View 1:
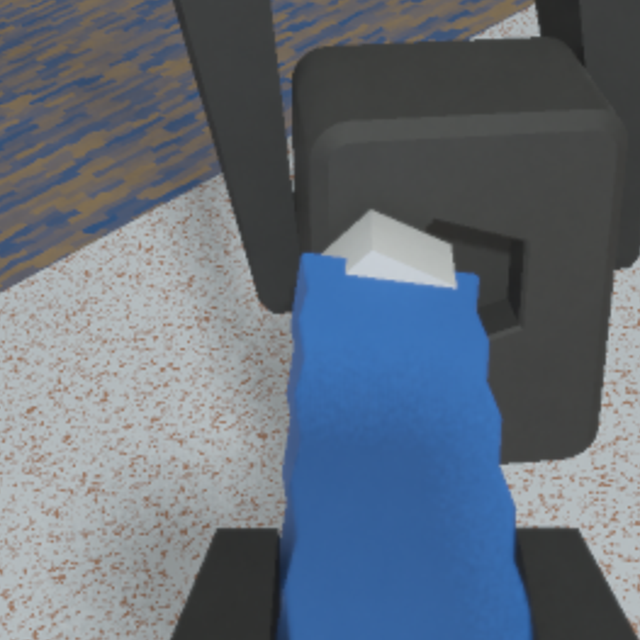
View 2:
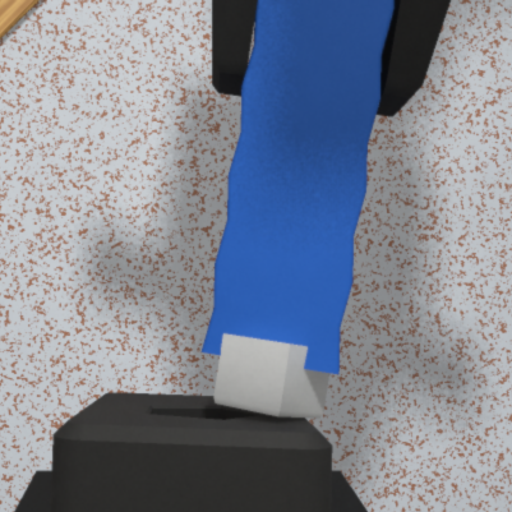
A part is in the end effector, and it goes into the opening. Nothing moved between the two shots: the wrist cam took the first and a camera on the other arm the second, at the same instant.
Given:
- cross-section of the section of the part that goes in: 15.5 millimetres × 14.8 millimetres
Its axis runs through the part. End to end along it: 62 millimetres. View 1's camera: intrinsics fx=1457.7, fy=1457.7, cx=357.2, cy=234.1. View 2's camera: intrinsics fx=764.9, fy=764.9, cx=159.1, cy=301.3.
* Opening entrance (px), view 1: (457, 290)
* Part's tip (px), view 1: (382, 272)
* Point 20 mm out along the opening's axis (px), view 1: (495, 392)
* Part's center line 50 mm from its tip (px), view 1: (397, 592)
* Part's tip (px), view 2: (263, 408)
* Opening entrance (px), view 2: (201, 411)
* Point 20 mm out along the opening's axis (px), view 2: (206, 273)
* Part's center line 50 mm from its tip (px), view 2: (316, 57)
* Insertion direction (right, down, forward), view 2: [-0.03, 1.00, -0.03]
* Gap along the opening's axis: 1 mm
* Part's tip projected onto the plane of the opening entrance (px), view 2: (263, 416)
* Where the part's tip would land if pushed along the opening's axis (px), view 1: (381, 267)
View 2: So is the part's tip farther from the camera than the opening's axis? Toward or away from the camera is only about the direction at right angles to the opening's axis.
No
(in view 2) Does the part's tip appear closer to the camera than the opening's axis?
Yes
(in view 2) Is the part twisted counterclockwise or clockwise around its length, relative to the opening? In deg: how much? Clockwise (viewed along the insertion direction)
Clockwise, 8°
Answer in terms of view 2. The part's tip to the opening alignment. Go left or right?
Left
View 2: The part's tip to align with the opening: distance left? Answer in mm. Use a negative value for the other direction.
9
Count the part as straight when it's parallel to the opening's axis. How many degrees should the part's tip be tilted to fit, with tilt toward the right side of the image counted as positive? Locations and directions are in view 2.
7°
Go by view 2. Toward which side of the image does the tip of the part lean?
Left
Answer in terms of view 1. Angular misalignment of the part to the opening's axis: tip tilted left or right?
Right
